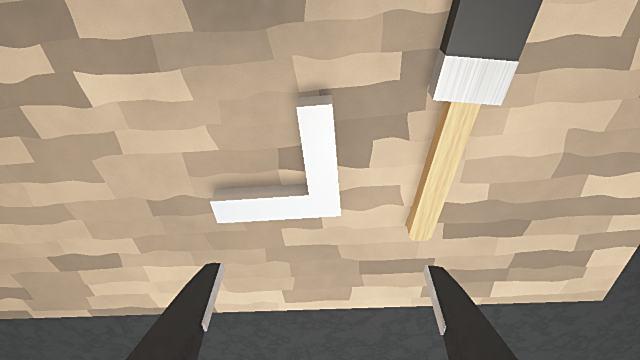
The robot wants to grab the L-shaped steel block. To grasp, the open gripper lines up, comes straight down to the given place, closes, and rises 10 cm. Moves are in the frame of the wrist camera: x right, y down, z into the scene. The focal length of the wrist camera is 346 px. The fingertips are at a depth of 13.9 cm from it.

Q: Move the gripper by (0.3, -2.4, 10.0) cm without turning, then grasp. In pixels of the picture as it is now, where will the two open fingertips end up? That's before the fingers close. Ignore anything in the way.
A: (268, 195) and (385, 196)

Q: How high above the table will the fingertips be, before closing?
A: 2.3 cm

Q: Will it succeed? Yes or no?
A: No

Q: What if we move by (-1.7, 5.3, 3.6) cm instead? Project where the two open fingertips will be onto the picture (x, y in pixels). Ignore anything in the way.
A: (210, 352) and (368, 354)

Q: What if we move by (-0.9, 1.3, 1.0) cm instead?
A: (210, 290) and (396, 293)

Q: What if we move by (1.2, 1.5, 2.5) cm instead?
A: (263, 284) and (433, 287)

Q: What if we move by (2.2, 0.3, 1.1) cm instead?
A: (282, 266) and (468, 268)

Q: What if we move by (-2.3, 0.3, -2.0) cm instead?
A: (140, 288) and (374, 292)

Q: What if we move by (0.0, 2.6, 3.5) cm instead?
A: (243, 300) and (402, 303)

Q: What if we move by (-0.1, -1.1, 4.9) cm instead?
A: (247, 223) and (395, 225)
